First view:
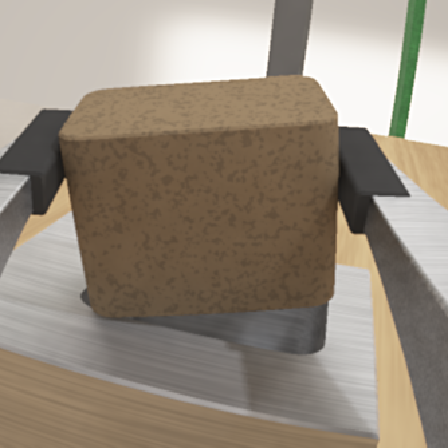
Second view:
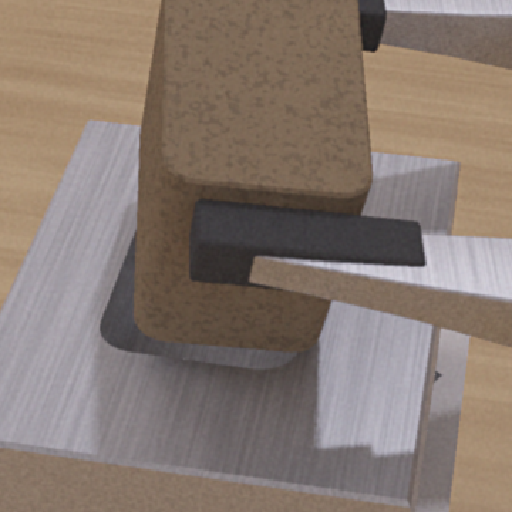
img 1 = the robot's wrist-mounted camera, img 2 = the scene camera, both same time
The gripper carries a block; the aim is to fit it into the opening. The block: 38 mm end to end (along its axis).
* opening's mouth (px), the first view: (210, 298)
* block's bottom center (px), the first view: (212, 272)
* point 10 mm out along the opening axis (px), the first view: (216, 256)
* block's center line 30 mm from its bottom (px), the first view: (201, 140)
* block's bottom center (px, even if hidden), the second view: (226, 230)
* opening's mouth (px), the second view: (222, 258)
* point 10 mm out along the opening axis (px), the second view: (222, 211)
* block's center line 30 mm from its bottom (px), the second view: (257, 101)
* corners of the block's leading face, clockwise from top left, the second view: (142, 118), (306, 134), (318, 354), (135, 338)
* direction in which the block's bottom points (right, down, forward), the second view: [-0.15, 0.61, 0.78]
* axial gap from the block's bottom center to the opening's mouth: 6.5 mm
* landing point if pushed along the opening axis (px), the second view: (226, 260)
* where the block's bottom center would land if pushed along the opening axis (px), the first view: (208, 298)

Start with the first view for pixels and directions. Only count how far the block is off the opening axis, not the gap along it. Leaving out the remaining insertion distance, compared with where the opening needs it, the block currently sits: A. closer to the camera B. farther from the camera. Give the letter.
A

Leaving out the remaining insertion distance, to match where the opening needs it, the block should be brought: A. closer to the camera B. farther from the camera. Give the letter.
B

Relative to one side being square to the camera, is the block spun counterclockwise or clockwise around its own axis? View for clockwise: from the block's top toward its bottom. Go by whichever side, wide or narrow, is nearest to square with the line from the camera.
clockwise

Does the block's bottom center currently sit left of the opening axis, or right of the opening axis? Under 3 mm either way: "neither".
neither

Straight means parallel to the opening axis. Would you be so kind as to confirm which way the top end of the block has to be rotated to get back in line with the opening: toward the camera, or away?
Away

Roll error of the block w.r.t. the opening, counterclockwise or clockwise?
counterclockwise

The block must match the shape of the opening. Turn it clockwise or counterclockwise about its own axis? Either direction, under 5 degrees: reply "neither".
clockwise

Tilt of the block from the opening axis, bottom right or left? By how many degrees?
right, 11 degrees

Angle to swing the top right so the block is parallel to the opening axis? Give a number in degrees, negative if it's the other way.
11

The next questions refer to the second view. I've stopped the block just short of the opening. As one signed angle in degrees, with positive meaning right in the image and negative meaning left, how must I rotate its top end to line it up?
-9°

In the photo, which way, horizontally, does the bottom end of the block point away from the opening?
Left

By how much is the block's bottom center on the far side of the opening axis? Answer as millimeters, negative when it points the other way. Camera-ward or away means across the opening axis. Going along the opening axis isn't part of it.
-0.5
